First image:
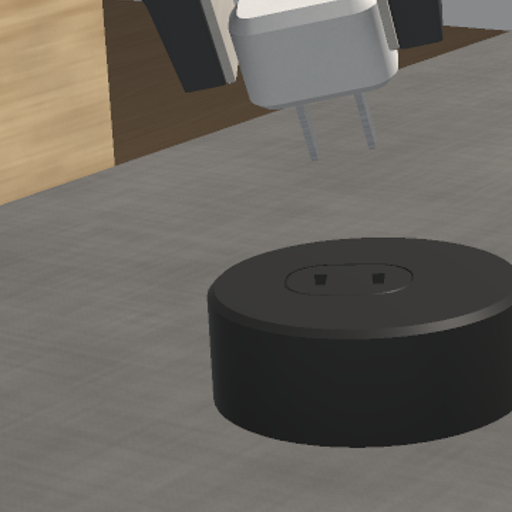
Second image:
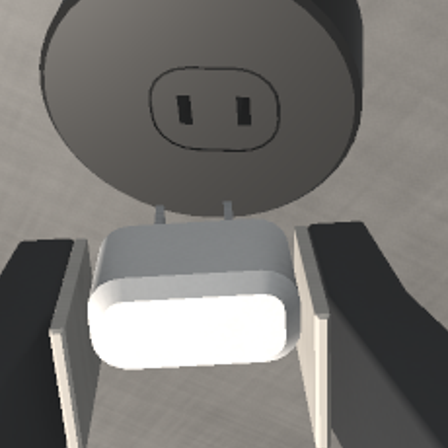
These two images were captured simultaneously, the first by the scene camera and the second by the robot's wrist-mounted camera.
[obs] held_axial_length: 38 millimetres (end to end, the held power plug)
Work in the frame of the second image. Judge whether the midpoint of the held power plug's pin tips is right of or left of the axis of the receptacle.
right
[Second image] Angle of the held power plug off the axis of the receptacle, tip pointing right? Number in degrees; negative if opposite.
-5
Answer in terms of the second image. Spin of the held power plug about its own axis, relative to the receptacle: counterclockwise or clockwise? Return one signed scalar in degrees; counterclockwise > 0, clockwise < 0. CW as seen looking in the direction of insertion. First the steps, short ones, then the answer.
Across its tip, its midline runs from (157, 219) to (232, 215)
Matched to the receptacle, that would run from (157, 219) to (232, 215)
So it's rolled about 0°
Answer: 0
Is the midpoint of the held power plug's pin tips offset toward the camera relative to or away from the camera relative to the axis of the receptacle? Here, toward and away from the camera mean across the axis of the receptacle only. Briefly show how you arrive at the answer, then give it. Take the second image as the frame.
The second image: tip at (194, 217), receptacle at (214, 110)
The first image: tip at (344, 147), receptacle at (348, 279)
Let g be the gap along the axis, d the offset away from the second image's camera, and s the offset to the right in the second image
s ≈ 0.9 mm
In the second image it looks 20.5 mm out along the axis: 0.63 g + 0.78 d = 20.5
In the first image it looks 28.4 mm out along the axis: 0.95 g + 0.28 d + 0.09 s = 28.4
Solving: g = 29.0 mm, d = 2.9 mm
Answer: away
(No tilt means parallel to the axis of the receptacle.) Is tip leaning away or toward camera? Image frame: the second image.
away
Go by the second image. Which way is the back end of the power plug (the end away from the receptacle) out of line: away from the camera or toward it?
Toward it
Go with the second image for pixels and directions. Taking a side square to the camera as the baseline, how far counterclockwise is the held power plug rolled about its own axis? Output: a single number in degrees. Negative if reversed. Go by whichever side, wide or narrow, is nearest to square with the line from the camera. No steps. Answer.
4
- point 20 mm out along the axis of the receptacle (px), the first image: (345, 190)
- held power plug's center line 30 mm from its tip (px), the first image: (310, 27)
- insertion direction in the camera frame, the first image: [0.04, 0.95, 0.30]
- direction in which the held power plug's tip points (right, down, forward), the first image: [0.23, 0.79, 0.57]
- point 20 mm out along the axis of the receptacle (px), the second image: (199, 173)
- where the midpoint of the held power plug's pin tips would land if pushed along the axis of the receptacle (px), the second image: (215, 123)
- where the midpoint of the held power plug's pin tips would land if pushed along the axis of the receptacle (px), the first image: (349, 274)
